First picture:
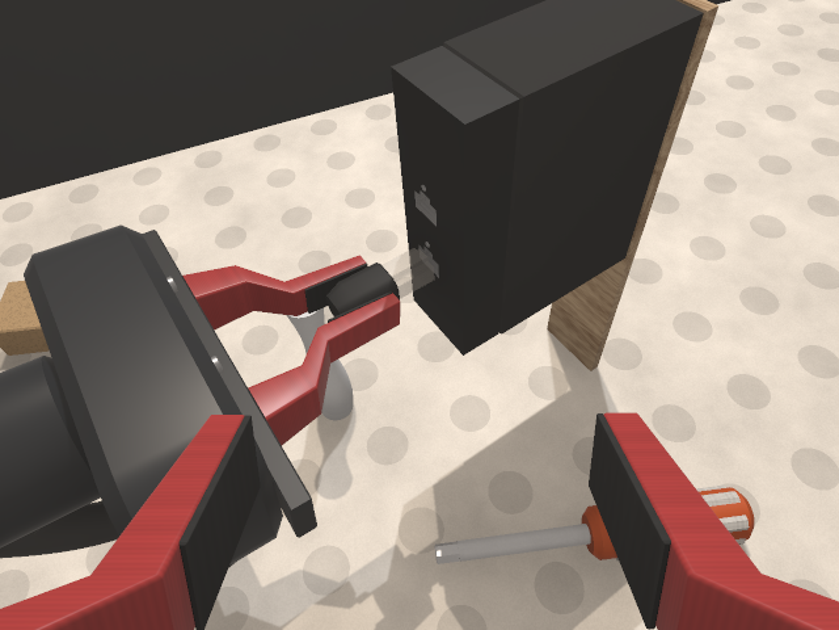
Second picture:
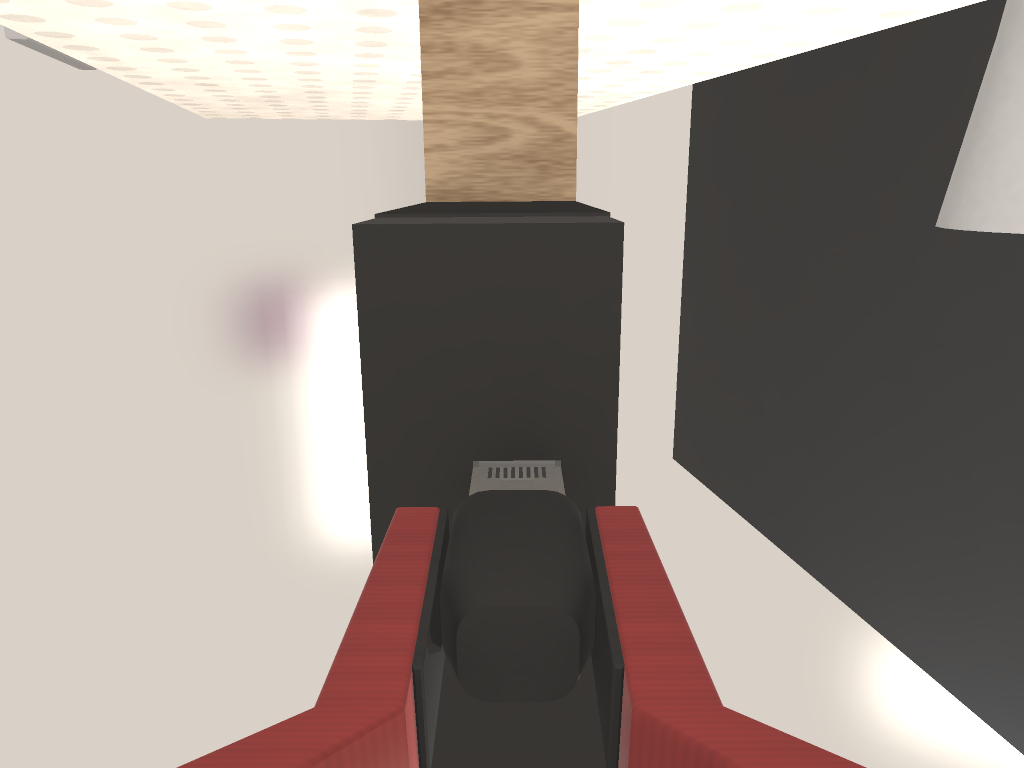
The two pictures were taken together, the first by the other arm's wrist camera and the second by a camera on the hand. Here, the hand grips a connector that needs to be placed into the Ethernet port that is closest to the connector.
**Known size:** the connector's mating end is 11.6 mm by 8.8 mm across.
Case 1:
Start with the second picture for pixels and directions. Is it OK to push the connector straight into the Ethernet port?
Yes. It's lined up and straight, so guide it straight in.

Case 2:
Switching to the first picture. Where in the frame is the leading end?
(424, 263)

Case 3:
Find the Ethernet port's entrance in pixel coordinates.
(428, 261)

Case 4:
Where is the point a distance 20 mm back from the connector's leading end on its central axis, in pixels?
(376, 289)

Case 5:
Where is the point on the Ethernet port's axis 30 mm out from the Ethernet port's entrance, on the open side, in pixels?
(354, 301)

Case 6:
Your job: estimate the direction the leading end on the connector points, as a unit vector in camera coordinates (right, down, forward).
[0.83, -0.47, 0.31]

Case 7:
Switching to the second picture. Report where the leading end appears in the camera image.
(517, 489)

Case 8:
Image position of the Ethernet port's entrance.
(517, 484)

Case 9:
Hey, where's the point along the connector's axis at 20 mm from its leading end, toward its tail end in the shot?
(517, 563)

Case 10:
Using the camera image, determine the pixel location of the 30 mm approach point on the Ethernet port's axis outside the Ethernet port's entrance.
(517, 606)

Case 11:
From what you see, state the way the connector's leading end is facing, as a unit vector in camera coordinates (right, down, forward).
[0.00, -0.26, 0.96]

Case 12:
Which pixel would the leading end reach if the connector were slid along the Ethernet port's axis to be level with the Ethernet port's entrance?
(517, 484)

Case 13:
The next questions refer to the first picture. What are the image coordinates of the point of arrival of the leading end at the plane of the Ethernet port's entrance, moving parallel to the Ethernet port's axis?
(428, 261)
